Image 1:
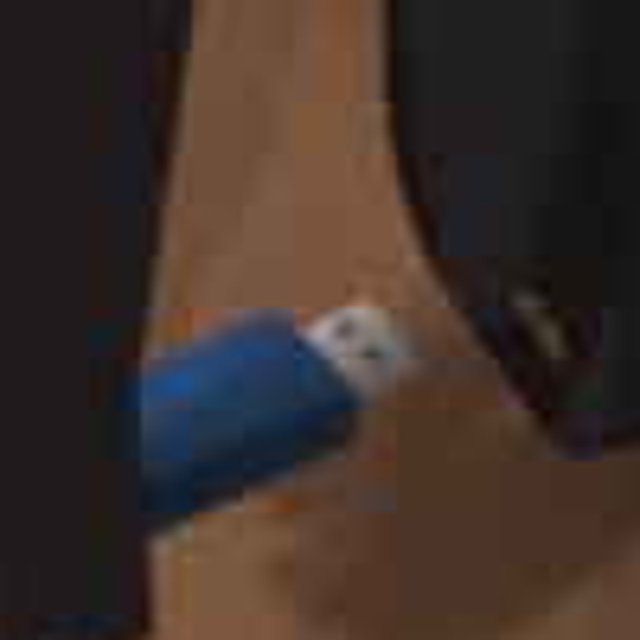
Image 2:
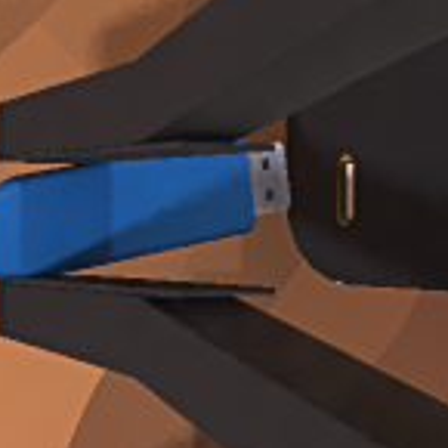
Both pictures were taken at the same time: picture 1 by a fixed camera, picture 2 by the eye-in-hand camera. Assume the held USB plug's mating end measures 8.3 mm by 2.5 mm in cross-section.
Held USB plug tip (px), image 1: (396, 337)
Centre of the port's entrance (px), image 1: (539, 319)
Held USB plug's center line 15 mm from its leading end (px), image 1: (226, 416)
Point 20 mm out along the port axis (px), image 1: (296, 392)
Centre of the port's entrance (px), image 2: (345, 190)
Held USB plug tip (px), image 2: (281, 175)
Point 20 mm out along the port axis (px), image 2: (219, 189)
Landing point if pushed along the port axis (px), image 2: (350, 176)
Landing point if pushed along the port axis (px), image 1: (529, 298)

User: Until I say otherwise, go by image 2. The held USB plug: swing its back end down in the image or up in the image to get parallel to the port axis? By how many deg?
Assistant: 9.7 degrees up

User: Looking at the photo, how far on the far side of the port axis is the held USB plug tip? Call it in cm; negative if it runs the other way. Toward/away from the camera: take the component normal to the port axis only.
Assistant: -0.07

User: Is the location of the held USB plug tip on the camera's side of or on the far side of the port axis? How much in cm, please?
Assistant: 0.07 cm to the camera's side

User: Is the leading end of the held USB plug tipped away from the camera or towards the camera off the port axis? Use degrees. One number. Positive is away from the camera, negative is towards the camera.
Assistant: -0.6

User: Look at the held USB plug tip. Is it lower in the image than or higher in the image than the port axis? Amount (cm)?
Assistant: 0.17 cm higher

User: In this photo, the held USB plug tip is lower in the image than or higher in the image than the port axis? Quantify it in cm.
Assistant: 0.17 cm higher

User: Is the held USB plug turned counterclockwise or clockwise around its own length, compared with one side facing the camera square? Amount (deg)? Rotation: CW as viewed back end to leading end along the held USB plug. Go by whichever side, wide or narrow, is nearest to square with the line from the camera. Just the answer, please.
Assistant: 6.3 degrees clockwise

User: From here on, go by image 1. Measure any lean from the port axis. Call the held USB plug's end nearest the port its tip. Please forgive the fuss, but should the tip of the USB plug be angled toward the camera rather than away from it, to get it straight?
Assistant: Yes

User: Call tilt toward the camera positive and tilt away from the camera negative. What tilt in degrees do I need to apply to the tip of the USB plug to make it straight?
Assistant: +6.4°
